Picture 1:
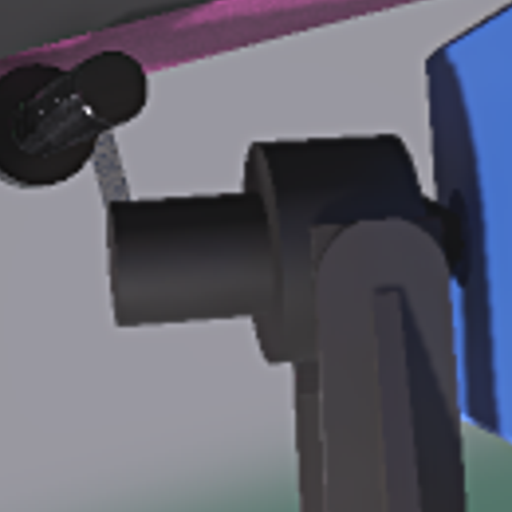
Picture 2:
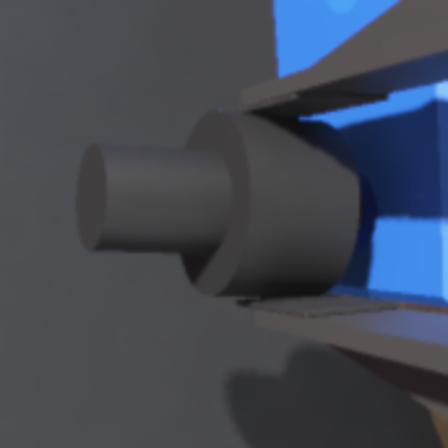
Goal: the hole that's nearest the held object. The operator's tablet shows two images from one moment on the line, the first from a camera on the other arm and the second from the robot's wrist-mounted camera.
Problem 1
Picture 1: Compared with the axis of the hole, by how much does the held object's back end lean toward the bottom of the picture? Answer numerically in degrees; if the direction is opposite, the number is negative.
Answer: 0
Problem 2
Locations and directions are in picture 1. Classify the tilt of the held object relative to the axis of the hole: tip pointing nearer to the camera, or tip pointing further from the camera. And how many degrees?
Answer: 4° further
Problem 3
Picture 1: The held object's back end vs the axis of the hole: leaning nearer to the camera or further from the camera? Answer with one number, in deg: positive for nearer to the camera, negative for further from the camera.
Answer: +4
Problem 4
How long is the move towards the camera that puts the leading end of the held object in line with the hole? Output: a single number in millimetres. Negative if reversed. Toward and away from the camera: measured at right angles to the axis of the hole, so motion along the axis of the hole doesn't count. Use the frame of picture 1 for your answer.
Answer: 0.0
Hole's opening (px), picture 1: [458, 238]
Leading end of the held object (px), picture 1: [455, 238]
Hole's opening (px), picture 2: [355, 211]
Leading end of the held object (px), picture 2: [353, 211]
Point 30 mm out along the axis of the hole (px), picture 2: [175, 215]
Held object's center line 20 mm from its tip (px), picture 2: [237, 204]
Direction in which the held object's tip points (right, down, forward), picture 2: [0.98, 0.02, 0.21]
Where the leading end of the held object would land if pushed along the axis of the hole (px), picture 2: [355, 211]
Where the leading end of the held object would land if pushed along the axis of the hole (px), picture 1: [458, 238]
